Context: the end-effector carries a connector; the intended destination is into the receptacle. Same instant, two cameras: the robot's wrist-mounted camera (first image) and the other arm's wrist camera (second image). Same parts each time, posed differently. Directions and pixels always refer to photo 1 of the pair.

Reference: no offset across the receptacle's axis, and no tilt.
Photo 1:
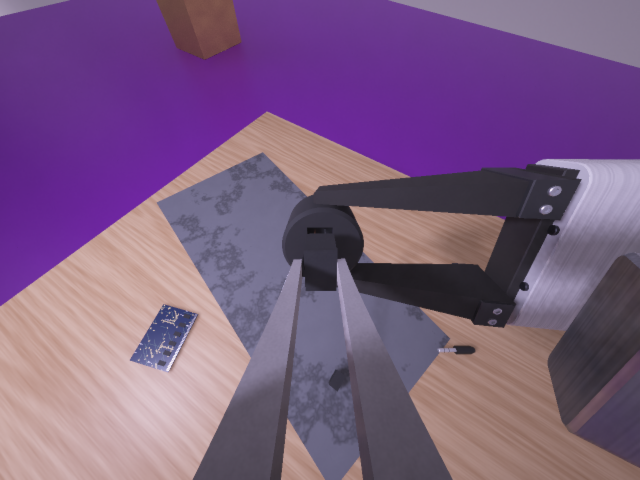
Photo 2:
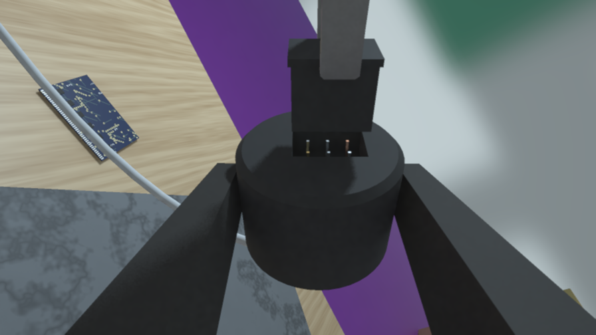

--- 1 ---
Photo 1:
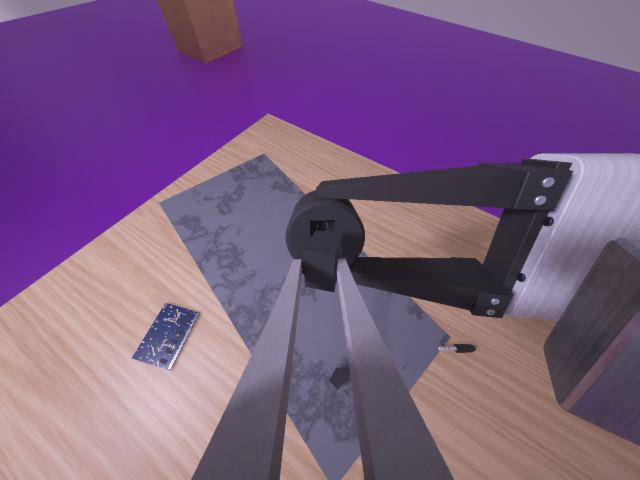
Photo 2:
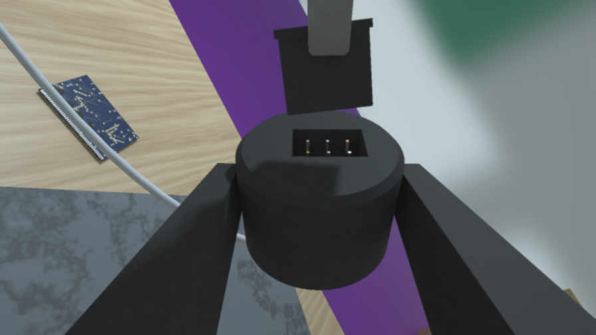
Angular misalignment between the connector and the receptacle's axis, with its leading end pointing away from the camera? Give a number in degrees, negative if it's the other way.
-6

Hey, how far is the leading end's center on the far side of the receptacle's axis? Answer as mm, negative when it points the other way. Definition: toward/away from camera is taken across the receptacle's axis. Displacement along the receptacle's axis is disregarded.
+1.1

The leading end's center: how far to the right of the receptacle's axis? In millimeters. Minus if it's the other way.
+3.2
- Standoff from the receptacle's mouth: 13.6 mm

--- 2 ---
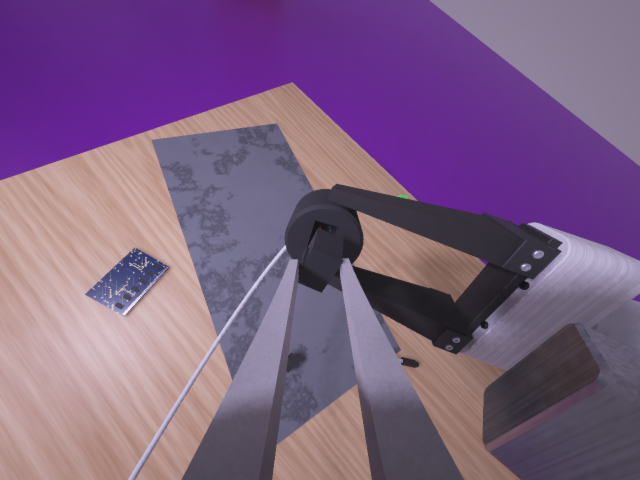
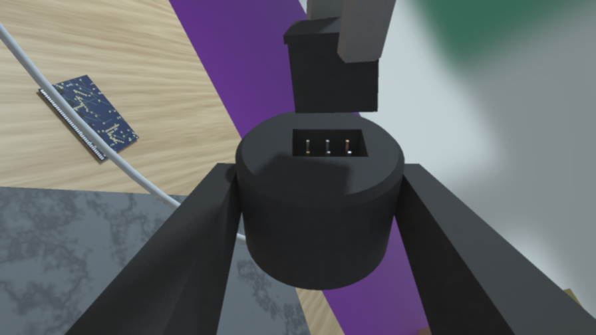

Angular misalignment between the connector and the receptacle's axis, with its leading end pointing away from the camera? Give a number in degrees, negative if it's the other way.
-5

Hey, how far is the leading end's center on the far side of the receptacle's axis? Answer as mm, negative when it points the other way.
-2.0

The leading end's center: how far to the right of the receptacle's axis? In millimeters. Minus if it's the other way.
+0.5
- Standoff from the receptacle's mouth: 13.1 mm

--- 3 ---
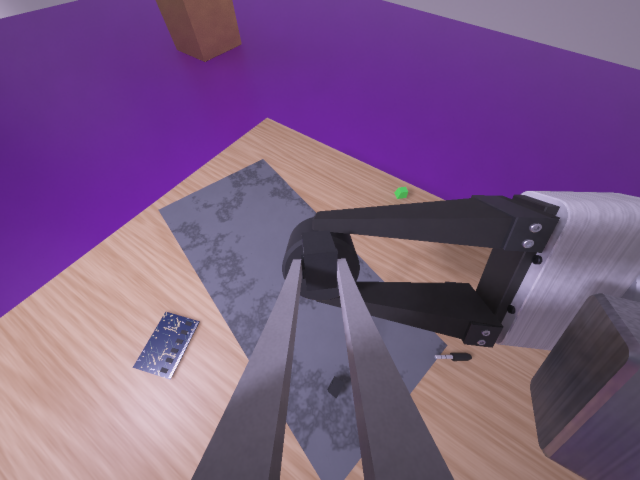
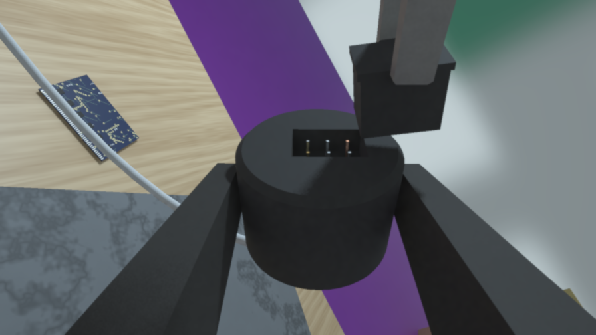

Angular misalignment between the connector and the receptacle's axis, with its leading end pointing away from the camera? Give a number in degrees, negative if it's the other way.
-7

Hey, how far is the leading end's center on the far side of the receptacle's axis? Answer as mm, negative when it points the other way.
-18.3

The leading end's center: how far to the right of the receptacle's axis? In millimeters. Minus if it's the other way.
-1.2
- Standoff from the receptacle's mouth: 7.3 mm
